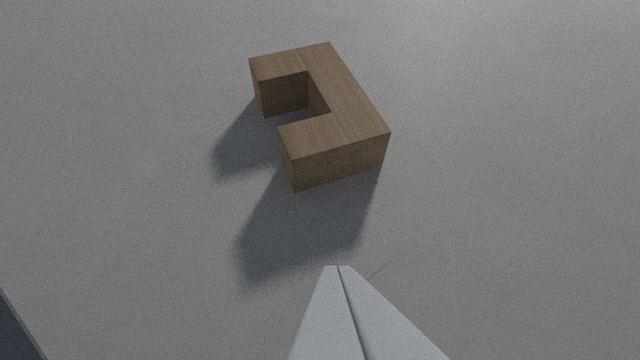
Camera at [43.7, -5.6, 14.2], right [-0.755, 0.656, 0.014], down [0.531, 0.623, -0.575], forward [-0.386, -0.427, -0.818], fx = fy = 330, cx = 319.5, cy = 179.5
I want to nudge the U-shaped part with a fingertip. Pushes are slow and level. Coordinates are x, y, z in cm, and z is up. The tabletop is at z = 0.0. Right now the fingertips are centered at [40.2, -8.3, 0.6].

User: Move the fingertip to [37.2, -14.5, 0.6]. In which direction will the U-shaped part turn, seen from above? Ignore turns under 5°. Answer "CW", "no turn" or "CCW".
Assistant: CW
